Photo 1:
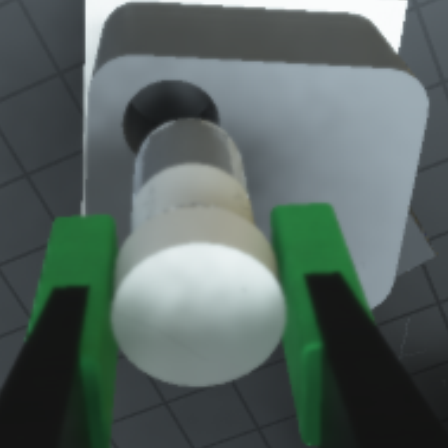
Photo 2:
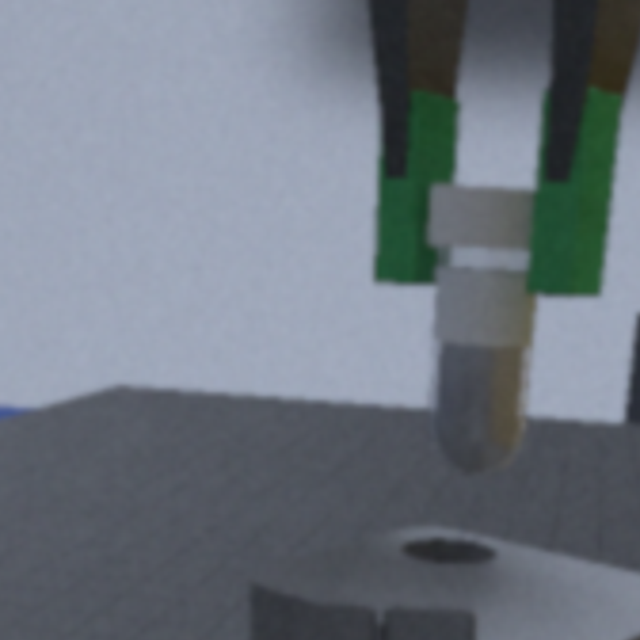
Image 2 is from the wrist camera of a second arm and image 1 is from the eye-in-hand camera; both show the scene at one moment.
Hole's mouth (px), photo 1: (171, 125)
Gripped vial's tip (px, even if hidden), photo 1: (187, 148)
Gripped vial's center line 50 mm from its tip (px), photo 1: (196, 285)
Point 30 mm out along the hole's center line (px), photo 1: (172, 186)
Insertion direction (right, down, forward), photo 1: [-0.01, -0.42, 0.91]
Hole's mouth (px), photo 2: (449, 550)
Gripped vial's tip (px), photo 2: (471, 474)
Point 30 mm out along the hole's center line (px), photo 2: (458, 417)
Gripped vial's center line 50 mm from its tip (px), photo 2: (491, 234)
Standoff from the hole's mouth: 17.6 mm
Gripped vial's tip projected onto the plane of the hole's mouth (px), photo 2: (466, 551)
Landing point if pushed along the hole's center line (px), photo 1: (185, 116)

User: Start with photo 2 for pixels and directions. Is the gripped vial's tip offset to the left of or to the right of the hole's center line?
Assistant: Right

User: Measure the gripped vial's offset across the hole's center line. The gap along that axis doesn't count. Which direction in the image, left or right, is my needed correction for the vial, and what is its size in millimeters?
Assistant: Left, 3.9 mm
